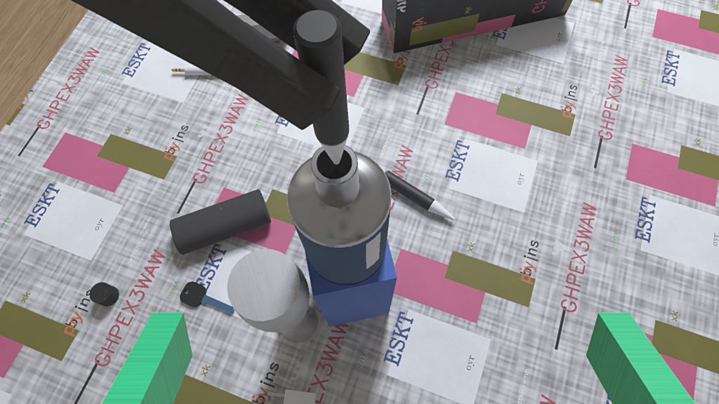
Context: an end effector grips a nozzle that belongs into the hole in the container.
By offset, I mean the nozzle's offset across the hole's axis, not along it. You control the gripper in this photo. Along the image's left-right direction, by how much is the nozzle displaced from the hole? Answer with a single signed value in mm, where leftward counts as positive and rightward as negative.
-1 mm
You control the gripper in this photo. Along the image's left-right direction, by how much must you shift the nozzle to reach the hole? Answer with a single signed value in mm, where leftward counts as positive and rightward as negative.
+1 mm
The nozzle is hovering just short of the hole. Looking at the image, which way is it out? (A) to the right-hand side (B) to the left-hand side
A
